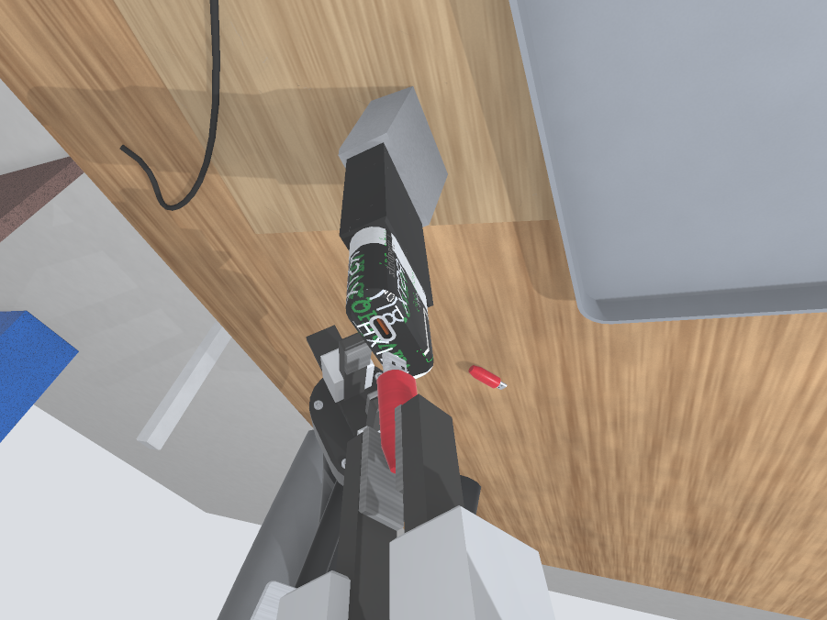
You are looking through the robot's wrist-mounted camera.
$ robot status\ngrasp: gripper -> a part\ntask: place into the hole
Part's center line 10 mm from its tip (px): x=397, y=389
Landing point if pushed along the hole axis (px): x=392, y=332
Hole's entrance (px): x=382, y=328

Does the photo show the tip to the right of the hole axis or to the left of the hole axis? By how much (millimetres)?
Right, 2.9 mm

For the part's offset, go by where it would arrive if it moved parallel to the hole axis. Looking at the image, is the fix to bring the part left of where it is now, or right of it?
The fix is to bring it left.
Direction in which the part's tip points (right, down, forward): [-0.08, -0.77, 0.63]

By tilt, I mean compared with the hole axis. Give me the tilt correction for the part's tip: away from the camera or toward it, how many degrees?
Away from the camera, 7°
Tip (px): x=394, y=357
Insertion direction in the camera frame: [-0.04, -0.69, 0.72]
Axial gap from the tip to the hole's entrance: 10.0 mm

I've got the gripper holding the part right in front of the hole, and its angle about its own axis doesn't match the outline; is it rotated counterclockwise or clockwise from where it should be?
It's rotated 21° counterclockwise from where it should be.

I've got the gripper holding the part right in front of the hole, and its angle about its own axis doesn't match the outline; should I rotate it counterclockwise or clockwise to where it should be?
Rotate it 21° clockwise.

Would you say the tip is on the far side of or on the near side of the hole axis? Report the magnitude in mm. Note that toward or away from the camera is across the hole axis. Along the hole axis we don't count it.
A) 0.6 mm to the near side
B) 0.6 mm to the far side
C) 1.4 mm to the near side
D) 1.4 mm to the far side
D
